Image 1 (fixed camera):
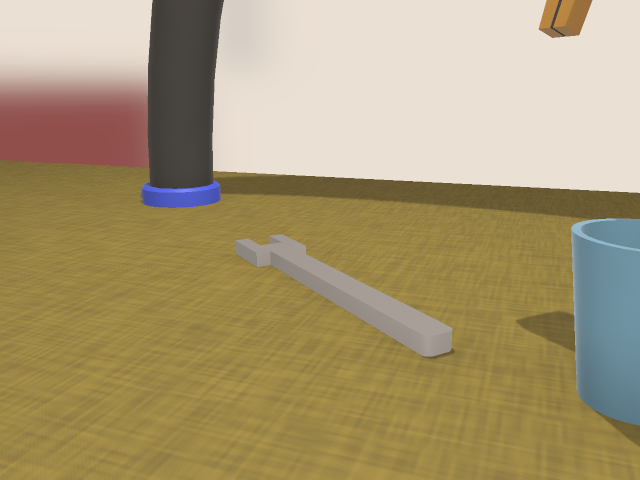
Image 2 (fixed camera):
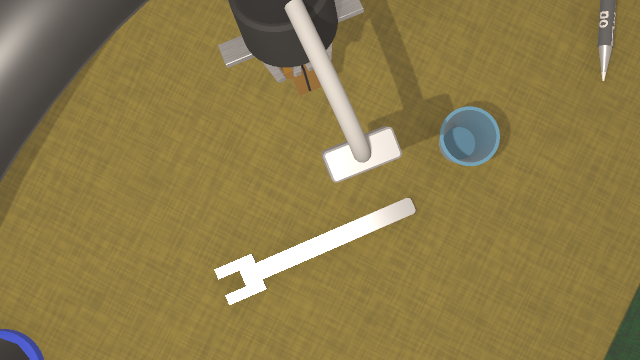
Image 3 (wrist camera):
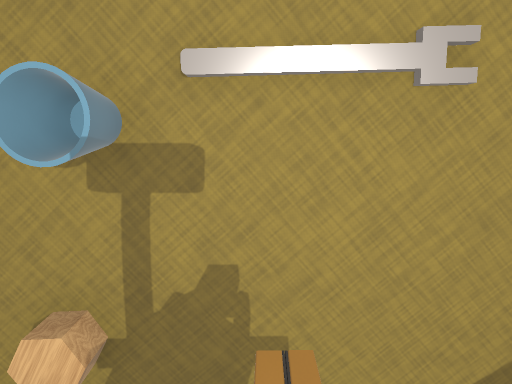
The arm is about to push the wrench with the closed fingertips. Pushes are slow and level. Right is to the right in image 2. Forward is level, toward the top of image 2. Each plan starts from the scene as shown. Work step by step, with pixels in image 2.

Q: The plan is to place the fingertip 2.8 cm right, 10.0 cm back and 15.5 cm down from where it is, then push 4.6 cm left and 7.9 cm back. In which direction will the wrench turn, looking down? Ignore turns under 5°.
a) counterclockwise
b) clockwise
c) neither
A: Center of mass: (309, 249)
Path: (335, 202) to (292, 276)
Looking along the push, its line passes 0.1 cm right of the center of mass.
That leaves almost no lever to turn it.
Answer: c

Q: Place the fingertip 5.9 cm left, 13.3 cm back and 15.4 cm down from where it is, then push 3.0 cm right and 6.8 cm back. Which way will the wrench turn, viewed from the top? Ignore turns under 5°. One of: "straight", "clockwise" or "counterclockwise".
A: Center of mass: (309, 249)
Path: (253, 233) to (280, 297)
Looking along the push, its line passes 4.8 cm right of the center of mass.
Pushing on the right turns it counterclockwise.
Answer: counterclockwise
